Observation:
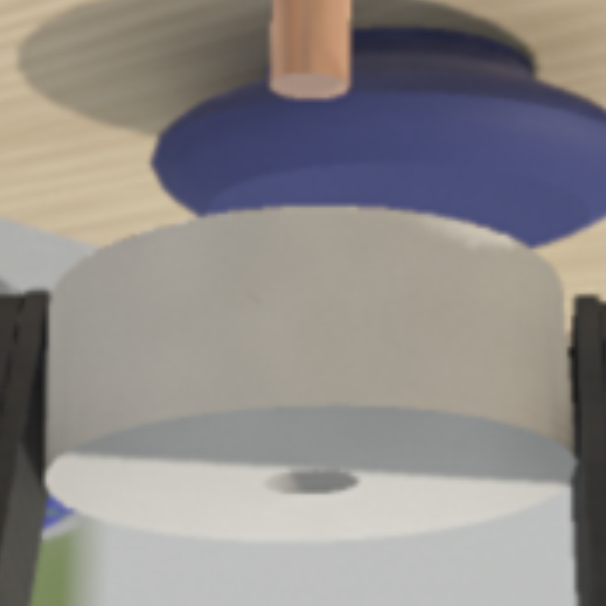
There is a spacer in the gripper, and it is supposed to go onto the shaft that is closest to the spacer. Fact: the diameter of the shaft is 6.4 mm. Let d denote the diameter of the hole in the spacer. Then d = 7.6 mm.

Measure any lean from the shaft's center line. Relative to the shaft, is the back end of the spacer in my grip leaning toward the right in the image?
Yes

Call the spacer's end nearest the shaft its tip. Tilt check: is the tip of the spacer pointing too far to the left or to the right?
left

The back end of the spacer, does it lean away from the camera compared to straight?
No

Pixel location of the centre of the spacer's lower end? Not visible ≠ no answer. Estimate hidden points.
[306, 306]

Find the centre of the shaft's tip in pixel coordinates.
[309, 86]

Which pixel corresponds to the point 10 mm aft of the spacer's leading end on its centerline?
[309, 424]

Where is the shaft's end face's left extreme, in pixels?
[270, 85]

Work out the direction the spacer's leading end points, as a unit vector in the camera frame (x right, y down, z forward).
[-0.02, -0.94, 0.33]

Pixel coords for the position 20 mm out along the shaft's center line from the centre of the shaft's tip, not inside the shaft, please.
[303, 322]

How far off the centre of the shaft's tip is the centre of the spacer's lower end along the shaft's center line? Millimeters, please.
18.4 mm

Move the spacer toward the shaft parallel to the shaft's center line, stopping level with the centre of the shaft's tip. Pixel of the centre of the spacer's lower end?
[311, 90]

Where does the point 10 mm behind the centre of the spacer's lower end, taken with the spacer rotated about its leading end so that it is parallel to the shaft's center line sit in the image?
[303, 428]
